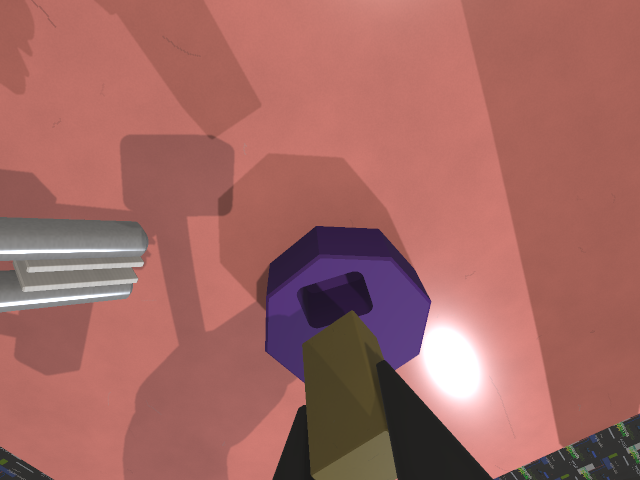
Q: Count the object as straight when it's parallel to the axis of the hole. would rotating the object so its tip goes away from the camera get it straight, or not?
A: no
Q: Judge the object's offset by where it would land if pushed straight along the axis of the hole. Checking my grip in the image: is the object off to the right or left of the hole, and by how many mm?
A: Left, 0.9 mm
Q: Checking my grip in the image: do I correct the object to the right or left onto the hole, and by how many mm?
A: Right, 0.9 mm
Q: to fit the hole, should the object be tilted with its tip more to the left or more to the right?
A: right
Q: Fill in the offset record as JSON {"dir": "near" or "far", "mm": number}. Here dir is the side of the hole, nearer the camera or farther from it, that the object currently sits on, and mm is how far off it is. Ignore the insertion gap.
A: {"dir": "near", "mm": 2.8}
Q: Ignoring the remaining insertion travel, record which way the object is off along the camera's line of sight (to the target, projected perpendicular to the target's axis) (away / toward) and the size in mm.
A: Toward, 2.8 mm
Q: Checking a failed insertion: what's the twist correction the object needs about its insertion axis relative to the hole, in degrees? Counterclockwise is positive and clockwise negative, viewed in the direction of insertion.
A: -18.4°
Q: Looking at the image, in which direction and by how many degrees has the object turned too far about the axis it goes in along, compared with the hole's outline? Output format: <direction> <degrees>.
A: counterclockwise 18.4
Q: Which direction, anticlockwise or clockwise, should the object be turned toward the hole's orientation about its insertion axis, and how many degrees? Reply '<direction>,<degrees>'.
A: clockwise,18.4
